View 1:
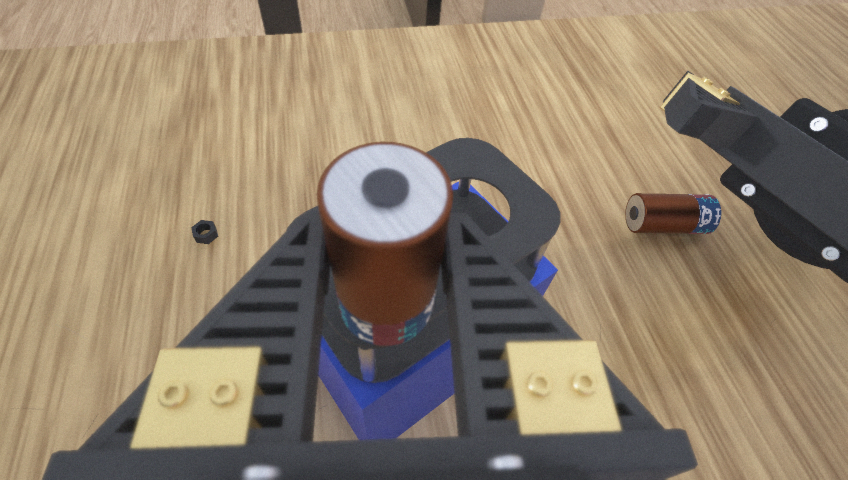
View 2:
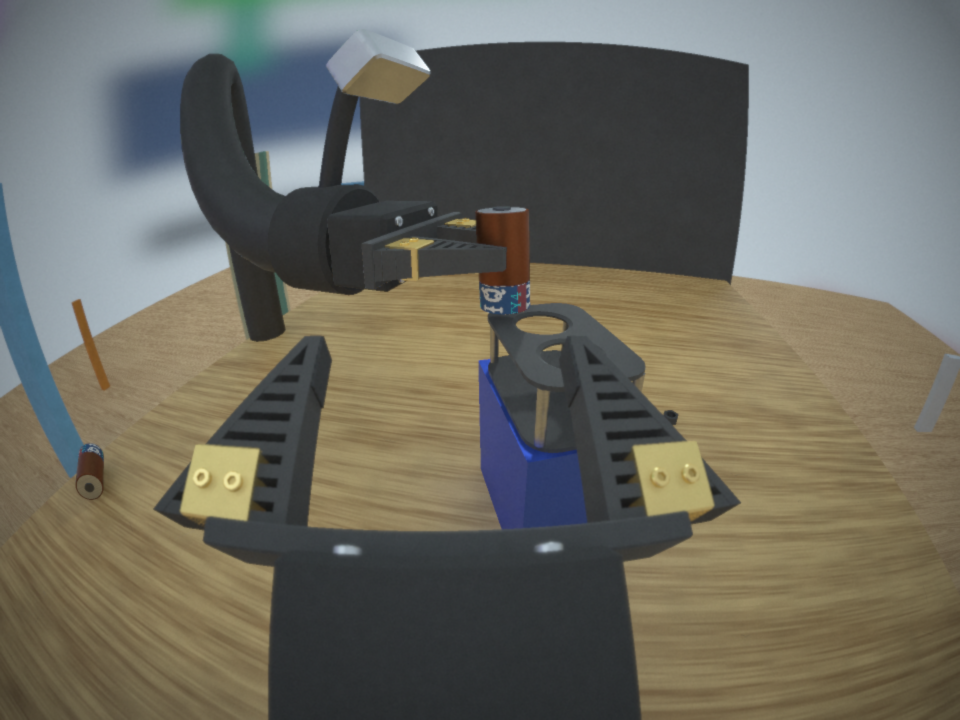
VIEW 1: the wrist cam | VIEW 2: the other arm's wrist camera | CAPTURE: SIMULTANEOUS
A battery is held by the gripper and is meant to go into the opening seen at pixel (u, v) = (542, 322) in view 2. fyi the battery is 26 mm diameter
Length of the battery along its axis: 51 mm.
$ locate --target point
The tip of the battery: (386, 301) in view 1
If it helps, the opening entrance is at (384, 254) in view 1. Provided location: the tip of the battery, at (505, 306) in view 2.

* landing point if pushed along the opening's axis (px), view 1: (386, 311)

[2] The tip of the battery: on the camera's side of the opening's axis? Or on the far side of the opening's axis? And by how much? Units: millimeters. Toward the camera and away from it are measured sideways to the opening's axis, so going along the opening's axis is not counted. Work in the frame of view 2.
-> far side, 4.9 mm
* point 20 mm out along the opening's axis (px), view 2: (544, 284)
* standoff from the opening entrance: 6.3 mm
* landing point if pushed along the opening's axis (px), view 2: (505, 317)
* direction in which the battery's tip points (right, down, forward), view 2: [0.05, 0.89, 0.45]
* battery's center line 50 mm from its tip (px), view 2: (501, 209)

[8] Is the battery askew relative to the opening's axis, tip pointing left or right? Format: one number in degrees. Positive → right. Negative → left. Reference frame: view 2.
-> 2

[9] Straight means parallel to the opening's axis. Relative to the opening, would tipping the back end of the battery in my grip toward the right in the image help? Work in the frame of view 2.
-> Yes

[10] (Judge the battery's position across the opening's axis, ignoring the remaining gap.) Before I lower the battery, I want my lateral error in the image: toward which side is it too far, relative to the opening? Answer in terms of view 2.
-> The left.
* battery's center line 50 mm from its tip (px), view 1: (385, 189)
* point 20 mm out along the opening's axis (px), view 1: (384, 215)
